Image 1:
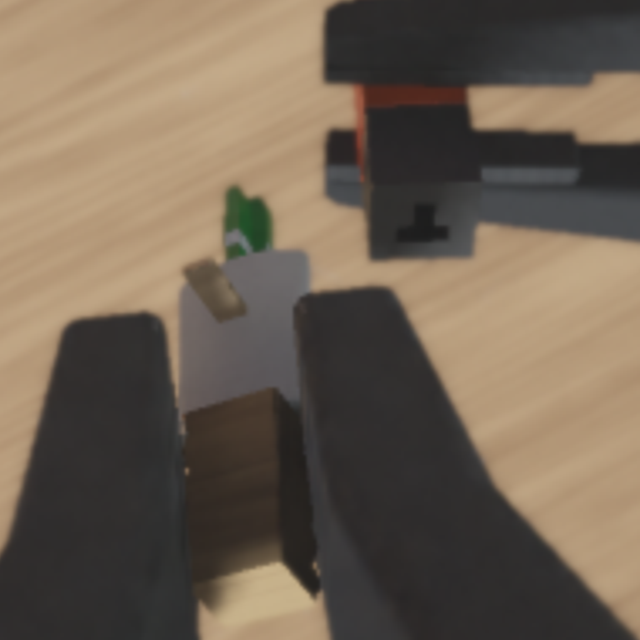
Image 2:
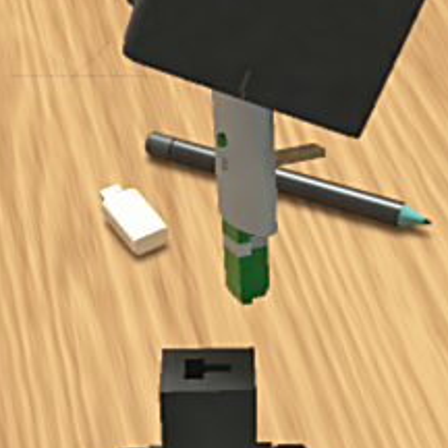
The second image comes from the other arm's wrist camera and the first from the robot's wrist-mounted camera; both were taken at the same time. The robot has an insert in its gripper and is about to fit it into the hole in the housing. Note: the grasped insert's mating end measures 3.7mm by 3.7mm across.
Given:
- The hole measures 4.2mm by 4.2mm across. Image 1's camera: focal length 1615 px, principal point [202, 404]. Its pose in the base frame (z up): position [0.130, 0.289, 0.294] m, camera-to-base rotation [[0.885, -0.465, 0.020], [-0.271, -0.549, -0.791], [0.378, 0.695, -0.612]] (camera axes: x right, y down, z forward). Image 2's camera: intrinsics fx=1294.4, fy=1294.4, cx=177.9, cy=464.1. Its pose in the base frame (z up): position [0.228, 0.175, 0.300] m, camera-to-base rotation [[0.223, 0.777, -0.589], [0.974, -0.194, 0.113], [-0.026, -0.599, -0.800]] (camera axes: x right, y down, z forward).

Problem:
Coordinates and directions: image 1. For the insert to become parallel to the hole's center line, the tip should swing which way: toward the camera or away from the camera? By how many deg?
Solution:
away, 2°
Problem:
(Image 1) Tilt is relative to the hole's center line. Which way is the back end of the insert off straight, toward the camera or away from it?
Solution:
Away from the camera, by 2°.
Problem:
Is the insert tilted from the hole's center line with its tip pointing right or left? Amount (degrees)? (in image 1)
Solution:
0°
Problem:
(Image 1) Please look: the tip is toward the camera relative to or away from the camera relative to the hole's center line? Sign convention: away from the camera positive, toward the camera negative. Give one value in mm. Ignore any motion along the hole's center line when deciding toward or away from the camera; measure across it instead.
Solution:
-5.0
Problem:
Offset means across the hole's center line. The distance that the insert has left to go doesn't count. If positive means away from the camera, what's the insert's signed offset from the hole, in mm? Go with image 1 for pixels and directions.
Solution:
-5.0 mm
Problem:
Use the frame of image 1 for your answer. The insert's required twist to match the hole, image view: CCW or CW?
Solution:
CW
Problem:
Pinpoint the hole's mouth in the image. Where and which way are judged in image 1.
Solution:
[424, 223]
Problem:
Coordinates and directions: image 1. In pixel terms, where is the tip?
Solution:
[241, 196]
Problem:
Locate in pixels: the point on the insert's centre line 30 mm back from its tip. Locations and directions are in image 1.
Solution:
[250, 526]
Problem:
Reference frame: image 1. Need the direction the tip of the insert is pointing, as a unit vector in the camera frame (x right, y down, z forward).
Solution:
[-0.01, -0.80, 0.61]
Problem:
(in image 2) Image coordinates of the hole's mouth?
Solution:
[207, 368]
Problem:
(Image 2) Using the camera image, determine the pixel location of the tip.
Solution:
[250, 297]
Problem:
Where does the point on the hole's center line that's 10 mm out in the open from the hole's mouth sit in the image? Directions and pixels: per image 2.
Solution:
[204, 263]
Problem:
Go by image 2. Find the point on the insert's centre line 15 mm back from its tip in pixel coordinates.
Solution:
[244, 147]
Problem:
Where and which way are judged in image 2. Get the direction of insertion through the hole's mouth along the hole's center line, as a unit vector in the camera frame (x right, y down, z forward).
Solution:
[0.04, 0.86, 0.51]
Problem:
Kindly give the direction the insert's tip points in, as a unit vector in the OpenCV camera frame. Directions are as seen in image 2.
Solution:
[0.07, 0.86, 0.51]
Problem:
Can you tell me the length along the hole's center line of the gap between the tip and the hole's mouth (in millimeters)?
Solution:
0.5 mm
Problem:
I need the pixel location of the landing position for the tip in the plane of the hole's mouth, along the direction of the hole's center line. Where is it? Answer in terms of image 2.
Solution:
[250, 302]
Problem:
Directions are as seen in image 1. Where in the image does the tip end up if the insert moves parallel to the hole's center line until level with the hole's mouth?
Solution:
[240, 191]
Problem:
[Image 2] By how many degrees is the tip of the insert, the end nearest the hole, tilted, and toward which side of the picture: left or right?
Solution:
2° to the right
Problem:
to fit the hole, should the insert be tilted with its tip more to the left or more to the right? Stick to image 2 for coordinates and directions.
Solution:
left
